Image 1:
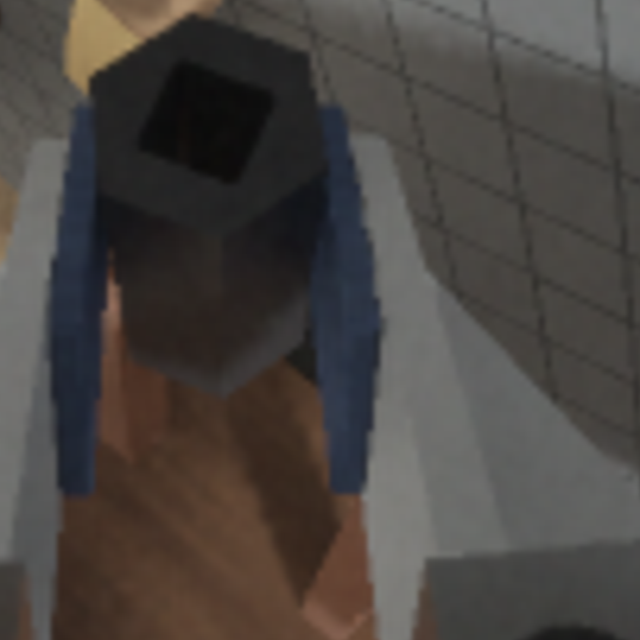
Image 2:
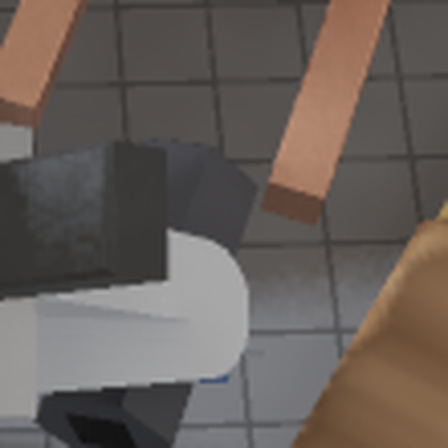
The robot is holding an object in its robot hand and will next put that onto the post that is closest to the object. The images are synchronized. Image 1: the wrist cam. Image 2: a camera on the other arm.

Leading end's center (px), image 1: (211, 307)
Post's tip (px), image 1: (108, 222)
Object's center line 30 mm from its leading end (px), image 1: (207, 140)
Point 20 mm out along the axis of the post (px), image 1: (95, 107)
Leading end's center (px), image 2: (191, 176)
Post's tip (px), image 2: (292, 204)
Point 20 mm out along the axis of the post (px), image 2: (239, 361)
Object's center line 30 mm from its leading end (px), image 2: (109, 411)
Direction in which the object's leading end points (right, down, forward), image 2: [0.33, -0.84, 0.42]
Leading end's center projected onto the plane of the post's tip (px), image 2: (192, 174)
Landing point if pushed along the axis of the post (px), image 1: (211, 309)

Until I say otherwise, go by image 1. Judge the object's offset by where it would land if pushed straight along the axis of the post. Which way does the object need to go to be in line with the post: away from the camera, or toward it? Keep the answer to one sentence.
It needs to go away from the camera.

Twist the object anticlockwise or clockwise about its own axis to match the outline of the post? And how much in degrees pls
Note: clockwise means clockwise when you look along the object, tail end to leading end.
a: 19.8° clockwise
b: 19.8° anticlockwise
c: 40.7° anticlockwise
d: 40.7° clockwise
a
